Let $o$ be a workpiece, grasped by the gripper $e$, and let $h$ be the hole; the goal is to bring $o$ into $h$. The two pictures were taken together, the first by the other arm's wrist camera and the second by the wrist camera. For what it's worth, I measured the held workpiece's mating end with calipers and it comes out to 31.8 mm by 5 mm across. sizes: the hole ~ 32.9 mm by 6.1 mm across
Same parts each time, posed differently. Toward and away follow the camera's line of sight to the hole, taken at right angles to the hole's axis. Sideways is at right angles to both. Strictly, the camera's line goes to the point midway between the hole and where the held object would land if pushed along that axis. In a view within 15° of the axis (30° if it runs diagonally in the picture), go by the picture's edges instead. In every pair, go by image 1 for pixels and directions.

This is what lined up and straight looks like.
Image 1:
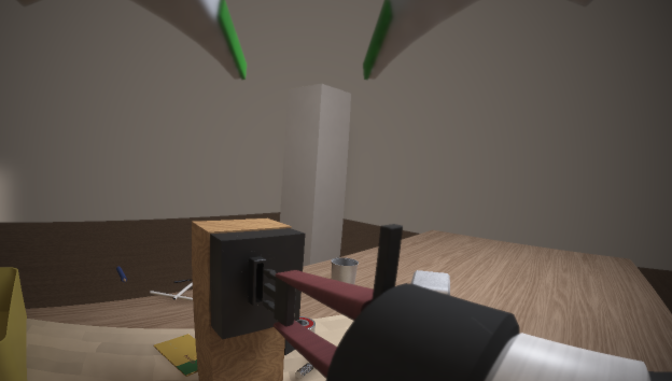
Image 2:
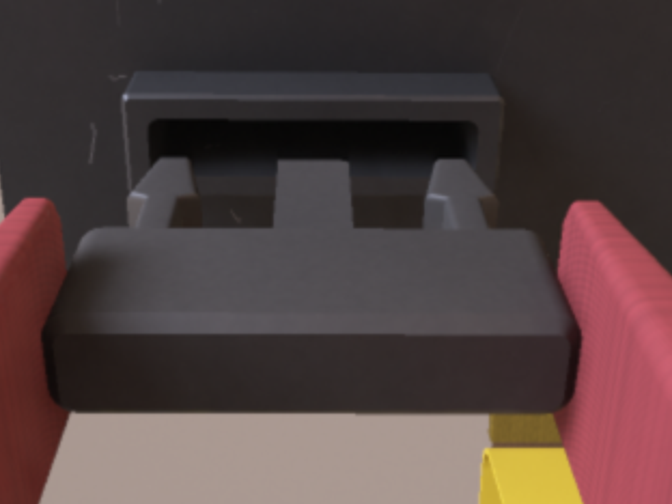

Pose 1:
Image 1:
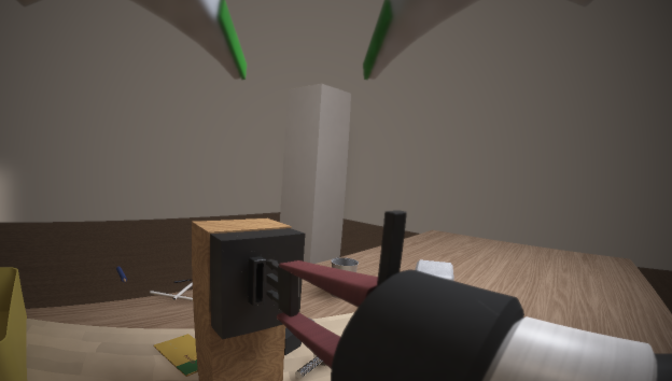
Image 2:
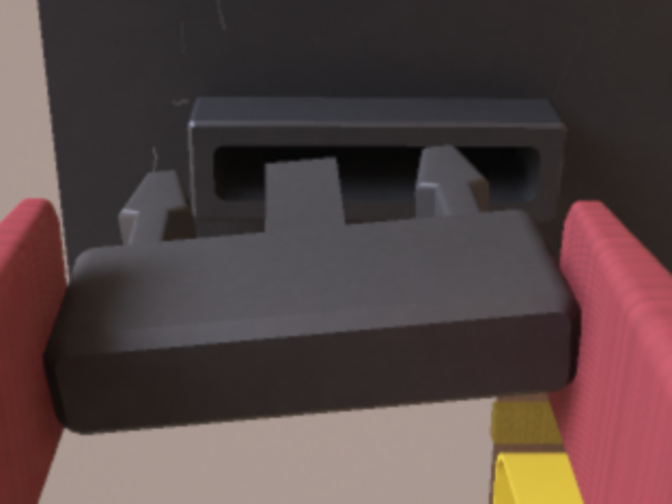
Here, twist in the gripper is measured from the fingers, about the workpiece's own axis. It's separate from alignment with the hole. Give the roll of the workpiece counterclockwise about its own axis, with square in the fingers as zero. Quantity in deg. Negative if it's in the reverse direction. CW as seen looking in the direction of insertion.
5
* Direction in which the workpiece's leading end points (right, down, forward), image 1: [-0.61, -0.10, 0.78]

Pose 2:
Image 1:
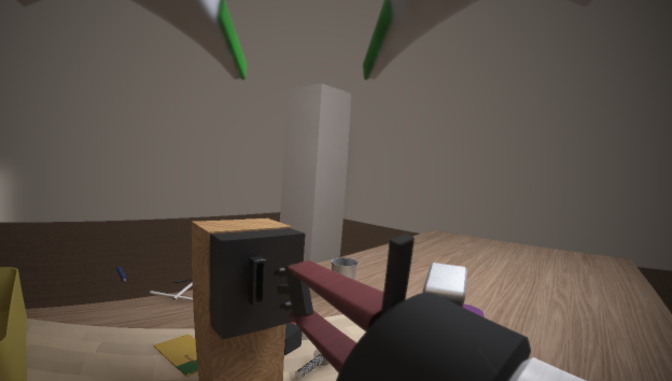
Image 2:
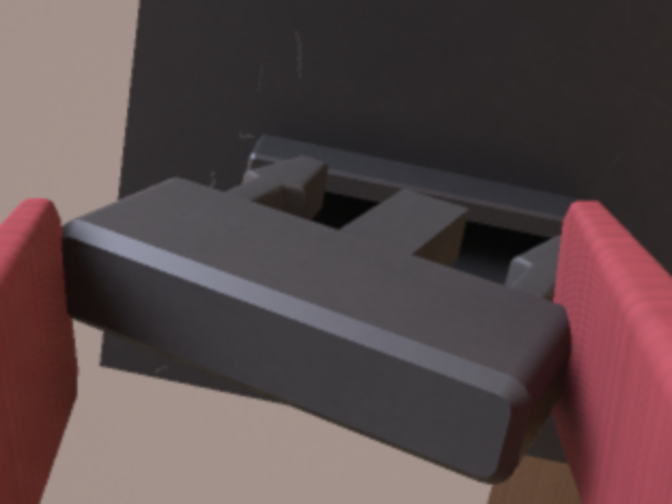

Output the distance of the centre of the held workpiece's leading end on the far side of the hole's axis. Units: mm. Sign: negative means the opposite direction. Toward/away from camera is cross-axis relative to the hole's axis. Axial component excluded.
6.6

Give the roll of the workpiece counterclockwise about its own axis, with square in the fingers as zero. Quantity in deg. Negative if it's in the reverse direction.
-10
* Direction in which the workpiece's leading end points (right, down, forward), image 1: [-0.59, 0.28, 0.75]

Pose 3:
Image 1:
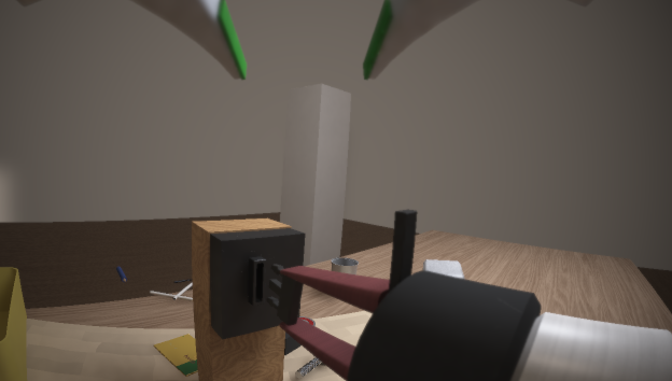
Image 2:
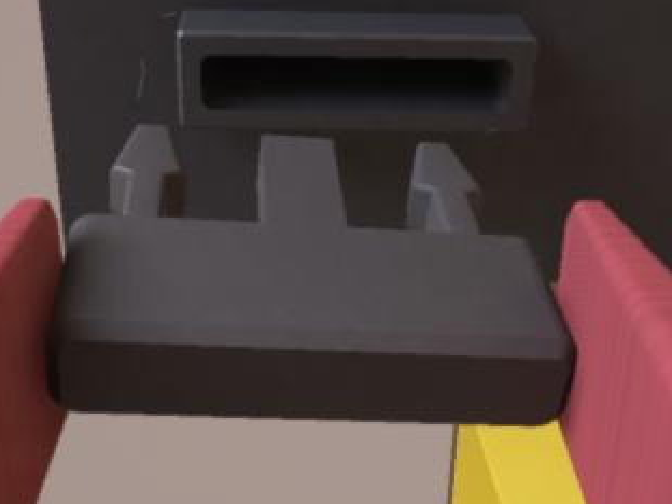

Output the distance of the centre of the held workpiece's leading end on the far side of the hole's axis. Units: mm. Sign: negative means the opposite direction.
-4.6

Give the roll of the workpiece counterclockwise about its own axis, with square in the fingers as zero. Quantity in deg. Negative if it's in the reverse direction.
-6

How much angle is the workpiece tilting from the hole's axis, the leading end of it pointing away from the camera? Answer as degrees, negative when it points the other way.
2
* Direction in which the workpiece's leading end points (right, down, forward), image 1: [-0.56, -0.11, 0.82]

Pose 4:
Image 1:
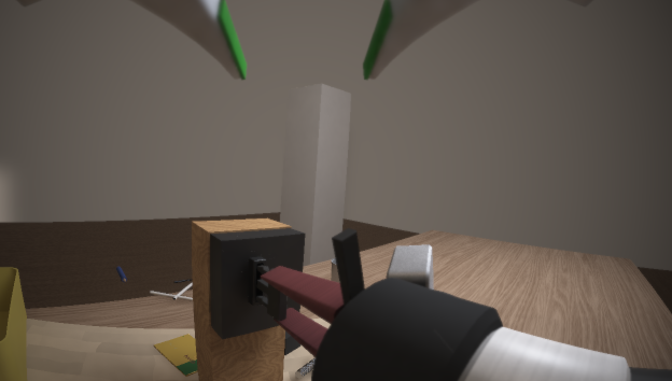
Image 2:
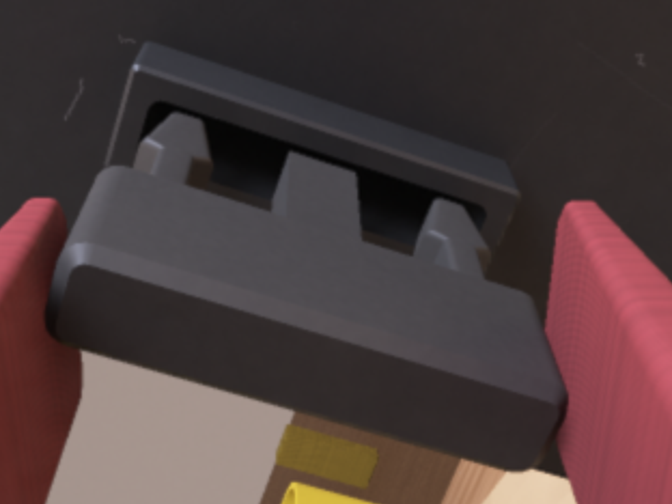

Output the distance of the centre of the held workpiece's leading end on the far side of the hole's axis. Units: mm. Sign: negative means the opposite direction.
-0.1

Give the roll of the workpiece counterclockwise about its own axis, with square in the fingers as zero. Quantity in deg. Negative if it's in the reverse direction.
-19

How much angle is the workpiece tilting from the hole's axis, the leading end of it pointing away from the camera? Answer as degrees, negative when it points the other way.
0
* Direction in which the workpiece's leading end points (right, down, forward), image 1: [-0.62, -0.07, 0.79]
